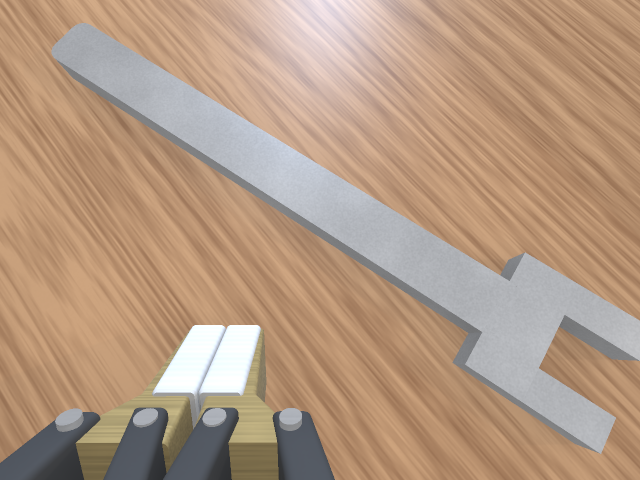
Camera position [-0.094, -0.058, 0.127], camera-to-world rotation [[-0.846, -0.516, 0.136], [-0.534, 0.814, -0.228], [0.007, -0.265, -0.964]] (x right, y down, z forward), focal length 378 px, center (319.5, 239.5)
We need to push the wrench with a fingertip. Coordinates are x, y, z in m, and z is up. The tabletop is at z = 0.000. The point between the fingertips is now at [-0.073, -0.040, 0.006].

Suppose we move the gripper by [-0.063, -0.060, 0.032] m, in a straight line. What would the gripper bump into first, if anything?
Nothing
